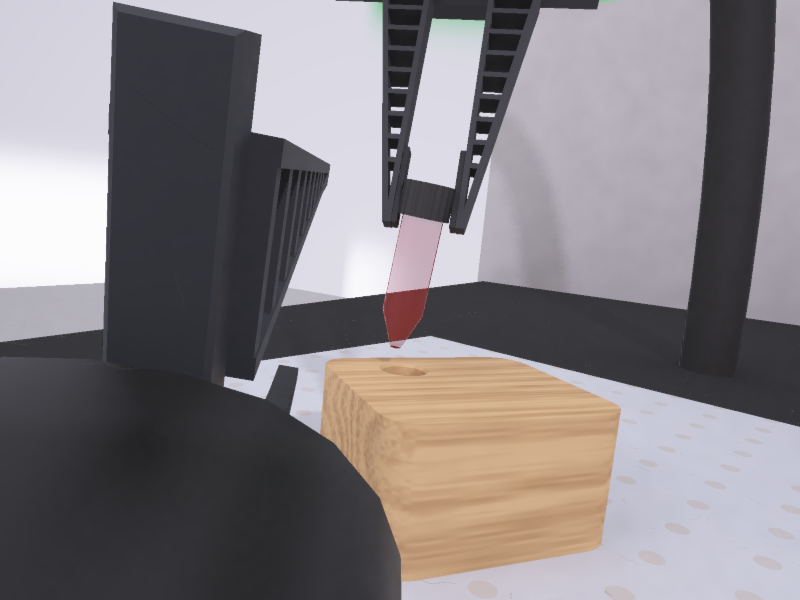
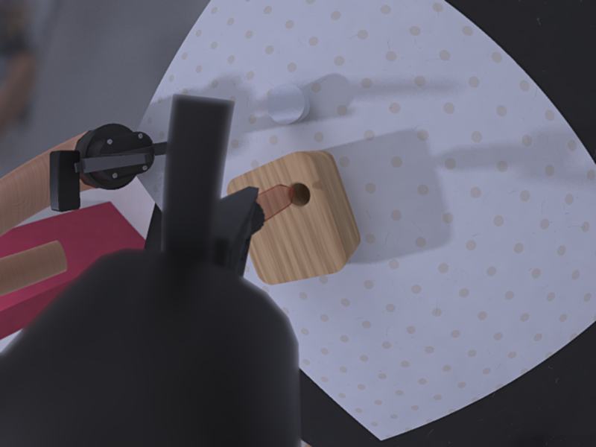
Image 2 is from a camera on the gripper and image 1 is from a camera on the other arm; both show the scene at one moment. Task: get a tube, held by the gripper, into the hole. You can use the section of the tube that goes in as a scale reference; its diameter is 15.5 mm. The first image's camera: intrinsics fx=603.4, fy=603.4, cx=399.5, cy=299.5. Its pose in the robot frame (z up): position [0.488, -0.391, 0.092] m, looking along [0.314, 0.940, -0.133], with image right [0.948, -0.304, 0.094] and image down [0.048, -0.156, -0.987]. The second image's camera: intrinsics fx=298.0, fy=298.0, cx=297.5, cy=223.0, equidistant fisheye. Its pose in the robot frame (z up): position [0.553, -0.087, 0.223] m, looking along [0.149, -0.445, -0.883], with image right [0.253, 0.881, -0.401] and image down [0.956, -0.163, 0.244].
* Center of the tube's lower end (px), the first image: (395, 347)
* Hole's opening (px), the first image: (404, 369)
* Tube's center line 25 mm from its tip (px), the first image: (408, 283)
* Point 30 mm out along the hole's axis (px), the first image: (411, 293)
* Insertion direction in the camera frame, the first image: [-0.09, 0.99, 0.13]
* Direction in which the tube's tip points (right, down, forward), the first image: [-0.21, 0.97, 0.16]
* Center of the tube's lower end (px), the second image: (291, 190)
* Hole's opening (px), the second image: (298, 195)
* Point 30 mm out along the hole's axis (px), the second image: (278, 202)
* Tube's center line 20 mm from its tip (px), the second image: (277, 198)
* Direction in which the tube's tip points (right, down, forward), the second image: [0.43, -0.35, 0.83]
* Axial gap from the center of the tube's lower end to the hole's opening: 8.8 mm
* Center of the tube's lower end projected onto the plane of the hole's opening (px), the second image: (296, 188)
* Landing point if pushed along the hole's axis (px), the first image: (392, 369)
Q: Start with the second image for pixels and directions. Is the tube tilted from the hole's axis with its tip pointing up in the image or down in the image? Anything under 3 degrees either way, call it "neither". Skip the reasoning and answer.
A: Up
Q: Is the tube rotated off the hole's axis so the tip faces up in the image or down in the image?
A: Up
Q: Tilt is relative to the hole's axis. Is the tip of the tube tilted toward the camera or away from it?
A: toward
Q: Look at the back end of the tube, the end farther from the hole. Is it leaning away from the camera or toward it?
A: Away
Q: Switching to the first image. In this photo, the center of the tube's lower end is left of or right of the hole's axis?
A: Left
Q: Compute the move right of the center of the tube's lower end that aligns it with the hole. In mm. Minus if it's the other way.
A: +4.3
